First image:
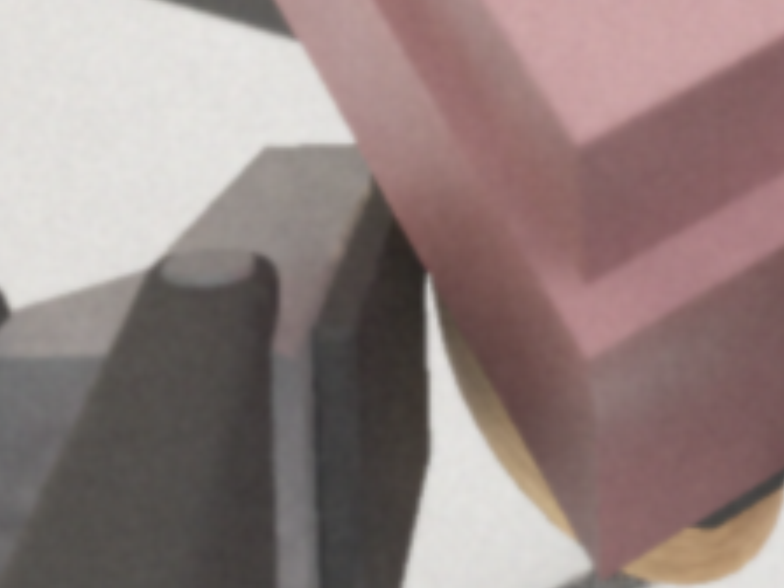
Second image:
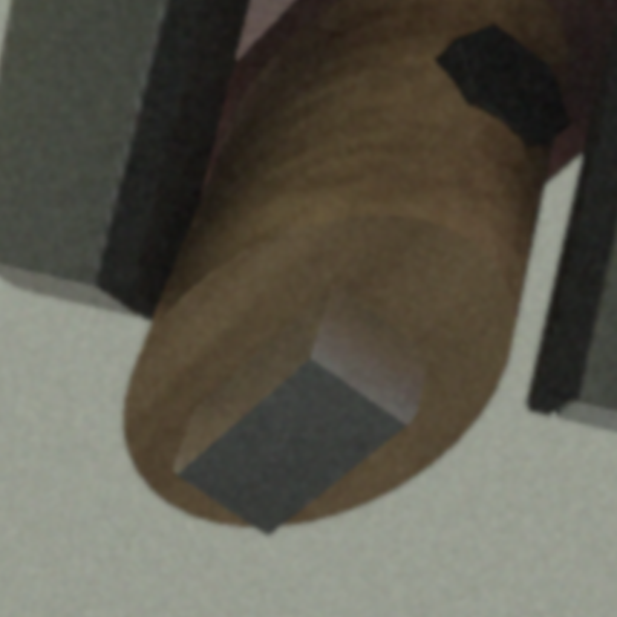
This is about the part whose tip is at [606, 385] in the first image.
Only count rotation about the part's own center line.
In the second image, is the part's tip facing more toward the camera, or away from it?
Toward
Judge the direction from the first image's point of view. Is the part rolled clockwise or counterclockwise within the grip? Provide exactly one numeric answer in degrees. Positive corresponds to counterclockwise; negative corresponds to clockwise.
29
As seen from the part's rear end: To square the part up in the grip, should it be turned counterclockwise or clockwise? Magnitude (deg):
Clockwise, 29°
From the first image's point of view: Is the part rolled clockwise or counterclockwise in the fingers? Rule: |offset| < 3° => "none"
Counterclockwise
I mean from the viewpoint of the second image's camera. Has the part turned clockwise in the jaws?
Yes
